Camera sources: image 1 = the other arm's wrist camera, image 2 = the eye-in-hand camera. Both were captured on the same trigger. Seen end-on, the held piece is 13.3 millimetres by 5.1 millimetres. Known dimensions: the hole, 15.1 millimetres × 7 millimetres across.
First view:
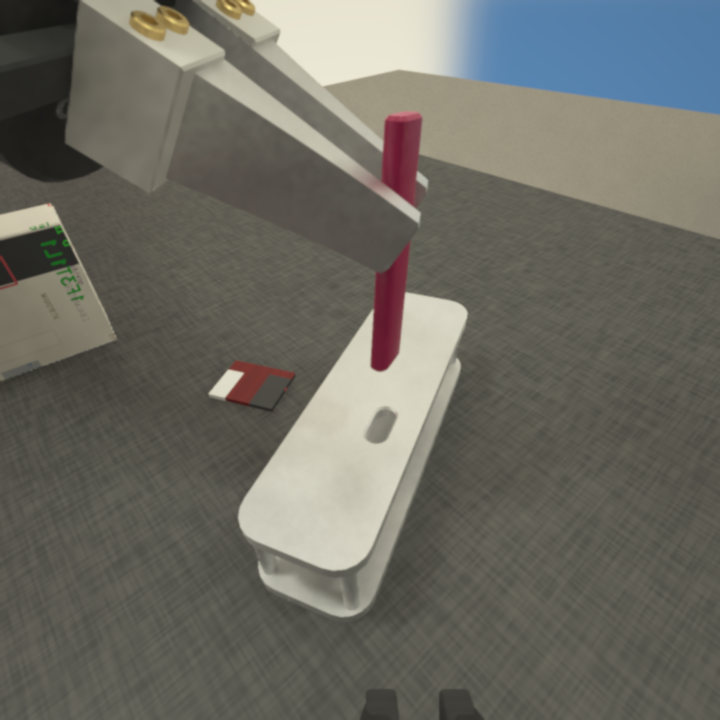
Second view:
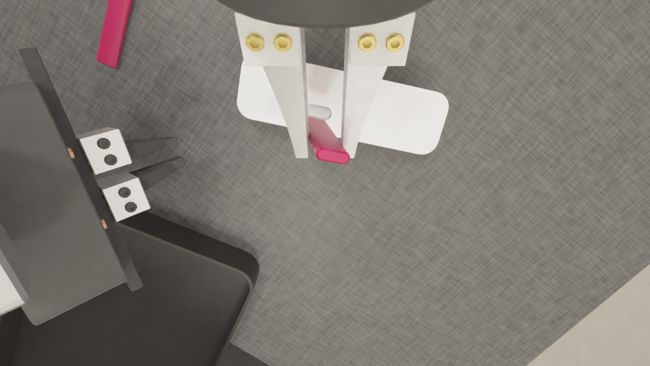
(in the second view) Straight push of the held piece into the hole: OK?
Not yet. Tilt the held piece's back end 8.3 degrees to the left and 3.1 degrees toward the top of the picture, pivoting on its tip. Move the held piece 2 mm to the right and 2 mm toward the top of the picture. Then guide it straight in.
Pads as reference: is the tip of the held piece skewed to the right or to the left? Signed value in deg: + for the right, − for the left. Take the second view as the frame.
-8.3
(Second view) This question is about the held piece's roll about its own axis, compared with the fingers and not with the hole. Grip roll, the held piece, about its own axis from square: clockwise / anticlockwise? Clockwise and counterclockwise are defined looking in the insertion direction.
Clockwise
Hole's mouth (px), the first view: (380, 424)
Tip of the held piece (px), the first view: (385, 361)
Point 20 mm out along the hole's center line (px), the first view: (379, 378)
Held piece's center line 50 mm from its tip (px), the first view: (400, 171)
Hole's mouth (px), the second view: (318, 112)
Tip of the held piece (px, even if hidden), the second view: (314, 122)
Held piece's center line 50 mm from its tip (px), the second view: (328, 148)
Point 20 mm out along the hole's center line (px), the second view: (317, 116)
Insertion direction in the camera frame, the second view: [0.00, -0.32, 0.95]
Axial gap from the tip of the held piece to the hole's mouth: 29 mm
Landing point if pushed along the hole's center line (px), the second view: (315, 115)
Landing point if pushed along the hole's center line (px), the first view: (385, 428)
